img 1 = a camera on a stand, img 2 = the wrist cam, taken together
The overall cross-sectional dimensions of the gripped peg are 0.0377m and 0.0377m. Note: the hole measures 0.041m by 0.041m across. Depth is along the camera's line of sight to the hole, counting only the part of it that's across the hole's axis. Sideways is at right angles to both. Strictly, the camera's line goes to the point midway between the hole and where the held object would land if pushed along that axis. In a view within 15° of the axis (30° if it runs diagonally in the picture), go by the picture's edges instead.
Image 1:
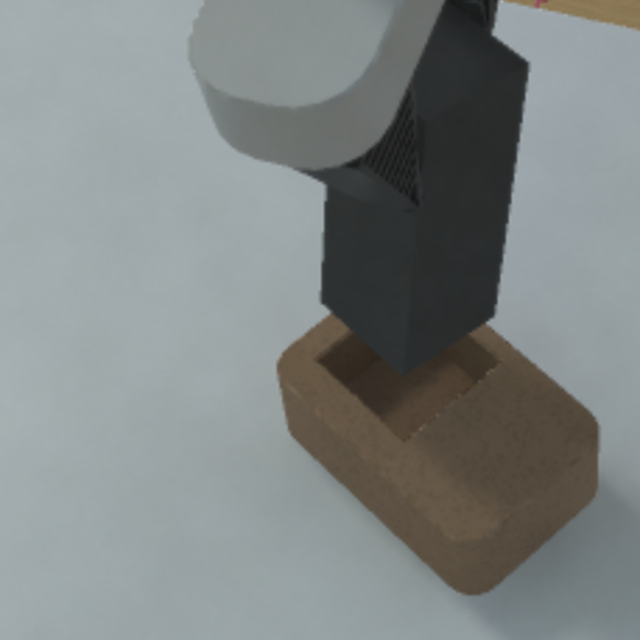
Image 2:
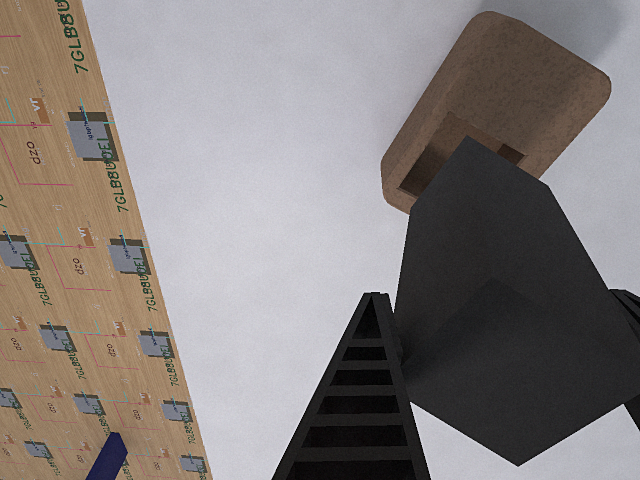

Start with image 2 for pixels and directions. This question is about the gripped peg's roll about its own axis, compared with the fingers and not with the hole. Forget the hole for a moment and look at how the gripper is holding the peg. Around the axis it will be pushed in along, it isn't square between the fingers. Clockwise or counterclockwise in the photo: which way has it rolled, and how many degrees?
clockwise, 28 degrees

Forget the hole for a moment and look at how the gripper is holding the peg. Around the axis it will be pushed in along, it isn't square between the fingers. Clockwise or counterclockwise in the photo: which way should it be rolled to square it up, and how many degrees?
counterclockwise, 28 degrees

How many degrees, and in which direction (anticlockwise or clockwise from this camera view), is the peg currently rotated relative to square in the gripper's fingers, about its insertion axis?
28°, clockwise

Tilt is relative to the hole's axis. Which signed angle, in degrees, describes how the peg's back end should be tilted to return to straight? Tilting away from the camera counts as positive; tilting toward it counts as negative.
+8°

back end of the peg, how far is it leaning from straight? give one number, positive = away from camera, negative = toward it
-8°

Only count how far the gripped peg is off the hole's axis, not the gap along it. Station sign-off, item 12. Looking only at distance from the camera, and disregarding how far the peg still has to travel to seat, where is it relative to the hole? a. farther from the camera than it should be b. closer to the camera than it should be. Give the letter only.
b

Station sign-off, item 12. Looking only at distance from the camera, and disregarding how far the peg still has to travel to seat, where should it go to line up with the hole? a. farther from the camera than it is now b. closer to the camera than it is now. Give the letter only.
a

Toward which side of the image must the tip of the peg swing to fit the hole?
Left

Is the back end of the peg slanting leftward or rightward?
It slants leftward.

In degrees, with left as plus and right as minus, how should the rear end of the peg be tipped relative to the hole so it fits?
-6°

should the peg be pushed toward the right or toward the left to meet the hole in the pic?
toward the left

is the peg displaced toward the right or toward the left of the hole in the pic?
toward the right

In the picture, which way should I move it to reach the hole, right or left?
left
